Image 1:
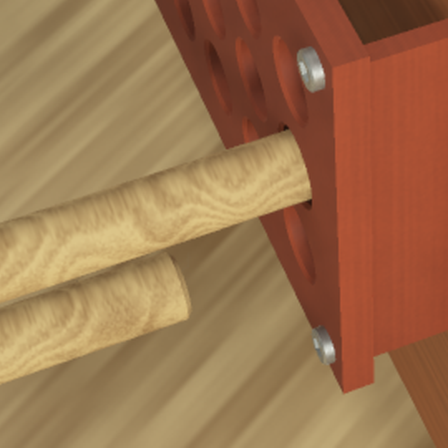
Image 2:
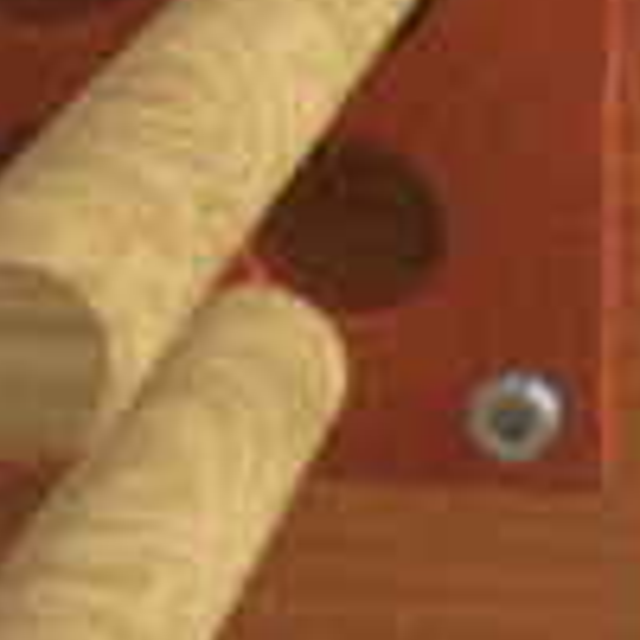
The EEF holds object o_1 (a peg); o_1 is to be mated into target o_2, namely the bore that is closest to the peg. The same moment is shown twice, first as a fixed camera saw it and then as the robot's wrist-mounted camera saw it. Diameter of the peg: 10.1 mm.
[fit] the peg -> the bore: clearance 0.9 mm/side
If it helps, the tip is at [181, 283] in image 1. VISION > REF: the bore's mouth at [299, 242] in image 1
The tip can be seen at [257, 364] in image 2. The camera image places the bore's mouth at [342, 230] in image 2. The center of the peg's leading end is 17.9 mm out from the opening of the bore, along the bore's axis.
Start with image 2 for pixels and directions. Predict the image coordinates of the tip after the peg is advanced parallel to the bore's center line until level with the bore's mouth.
[323, 259]
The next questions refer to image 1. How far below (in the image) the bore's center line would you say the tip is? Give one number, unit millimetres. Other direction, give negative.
0.2
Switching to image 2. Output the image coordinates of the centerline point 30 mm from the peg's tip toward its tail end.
[115, 592]
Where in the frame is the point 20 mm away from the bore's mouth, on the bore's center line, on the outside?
[269, 347]
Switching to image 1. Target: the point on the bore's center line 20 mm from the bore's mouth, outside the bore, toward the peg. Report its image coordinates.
[168, 286]
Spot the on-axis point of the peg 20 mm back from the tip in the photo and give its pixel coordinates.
[47, 329]
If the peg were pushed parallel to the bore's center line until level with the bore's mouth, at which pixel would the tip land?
[296, 244]
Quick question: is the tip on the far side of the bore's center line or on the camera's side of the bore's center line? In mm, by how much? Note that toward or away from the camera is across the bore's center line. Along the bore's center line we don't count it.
Far side, 2.3 mm
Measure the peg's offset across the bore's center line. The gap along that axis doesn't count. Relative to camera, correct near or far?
Near
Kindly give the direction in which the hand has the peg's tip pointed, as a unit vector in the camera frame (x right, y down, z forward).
[0.92, -0.28, 0.27]
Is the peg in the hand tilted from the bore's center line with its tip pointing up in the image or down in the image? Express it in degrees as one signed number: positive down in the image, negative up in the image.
0
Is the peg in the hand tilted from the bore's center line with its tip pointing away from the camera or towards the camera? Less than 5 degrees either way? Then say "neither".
neither
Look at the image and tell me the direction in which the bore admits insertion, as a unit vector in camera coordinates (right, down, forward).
[0.92, -0.28, 0.27]
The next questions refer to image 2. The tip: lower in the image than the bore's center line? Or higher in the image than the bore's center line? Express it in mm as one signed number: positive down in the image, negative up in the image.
1.9
